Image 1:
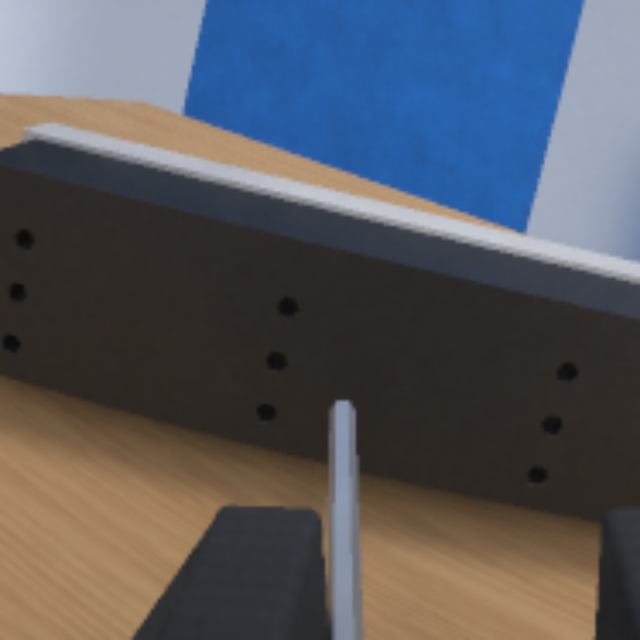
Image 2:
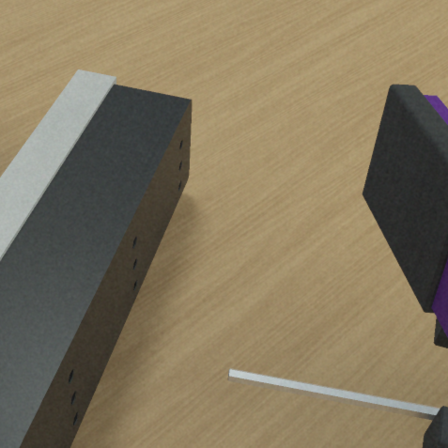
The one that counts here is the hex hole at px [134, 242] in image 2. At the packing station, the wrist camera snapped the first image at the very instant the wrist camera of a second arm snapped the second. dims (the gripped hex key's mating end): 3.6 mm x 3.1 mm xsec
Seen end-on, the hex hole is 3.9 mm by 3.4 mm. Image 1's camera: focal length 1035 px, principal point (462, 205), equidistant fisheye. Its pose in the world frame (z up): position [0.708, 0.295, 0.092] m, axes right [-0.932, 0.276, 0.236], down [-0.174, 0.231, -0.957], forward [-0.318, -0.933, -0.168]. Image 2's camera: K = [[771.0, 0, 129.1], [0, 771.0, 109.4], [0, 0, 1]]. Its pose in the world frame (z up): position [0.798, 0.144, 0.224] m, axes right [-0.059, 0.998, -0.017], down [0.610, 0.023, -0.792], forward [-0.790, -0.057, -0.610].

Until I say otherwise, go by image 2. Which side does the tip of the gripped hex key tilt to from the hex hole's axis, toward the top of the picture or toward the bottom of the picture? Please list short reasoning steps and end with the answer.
Tip at (228, 374)
50 mm back along its center line: (418, 410)
If it were straight, that would be at (417, 430)
The difference has a component of 19.0 px toward the top of the picture
At about 4.0 px/mm, that's 19.0 / 4.0 = 4.8 mm
Its back end leans asin(4.8 / 50) = 6° that way, so its tip points toward the bottom of the picture
=> Down

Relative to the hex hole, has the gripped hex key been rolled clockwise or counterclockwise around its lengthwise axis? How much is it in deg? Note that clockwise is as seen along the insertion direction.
Can't tell exactly from this view: somewhere between 12° clockwise and 23° counterclockwise. A closer look or another angle would help.

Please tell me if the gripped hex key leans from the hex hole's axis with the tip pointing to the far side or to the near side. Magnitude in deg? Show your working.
Tip at (228, 374)
50 mm back along its center line: (418, 410)
If it were straight, that would be at (417, 430)
The difference has a component of 1.7 px to the far side
At about 0.62 px/mm, that's 1.7 / 0.62 = 2.7 mm
Its back end leans asin(2.7 / 50) = 3° that way, so its tip points to the near side
=> 3° to the near side

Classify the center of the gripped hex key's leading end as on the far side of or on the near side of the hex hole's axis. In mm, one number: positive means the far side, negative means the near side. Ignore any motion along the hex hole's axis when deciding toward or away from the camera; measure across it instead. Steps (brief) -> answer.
Image 2: tip at (228, 374), hex hole at (134, 242)
Image 1: tip at (342, 410), hex hole at (567, 373)
Let g be the gap along the axis, d the offset away from image 2's camera, and s the offset downward in image 2
s ≈ 29.9 mm
In image 2 it looks 33.9 mm out along the axis: 0.97 g + 0.24 d - 0.01 s = 33.9
In image 1 it looks -3.7 mm out along the axis: 0.34 g + 0.93 d + 0.11 s = -3.7
Solving: g = 40.8 mm, d = -22.4 mm
=> -22.4

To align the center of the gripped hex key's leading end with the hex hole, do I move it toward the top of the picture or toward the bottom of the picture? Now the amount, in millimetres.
29.9 mm up

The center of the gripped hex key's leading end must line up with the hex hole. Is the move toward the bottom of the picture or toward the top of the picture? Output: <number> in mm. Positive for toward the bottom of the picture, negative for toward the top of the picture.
-29.9
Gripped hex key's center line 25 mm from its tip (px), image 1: (342, 486)
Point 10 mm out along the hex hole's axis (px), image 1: (572, 392)
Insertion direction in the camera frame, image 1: [0.00, -0.17, 0.99]
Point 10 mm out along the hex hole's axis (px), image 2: (164, 250)
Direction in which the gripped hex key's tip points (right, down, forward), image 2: [-0.97, -0.12, 0.21]
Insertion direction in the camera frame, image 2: [-0.94, -0.19, 0.28]
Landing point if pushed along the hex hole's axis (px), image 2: (91, 333)
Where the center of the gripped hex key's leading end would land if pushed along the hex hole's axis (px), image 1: (367, 329)
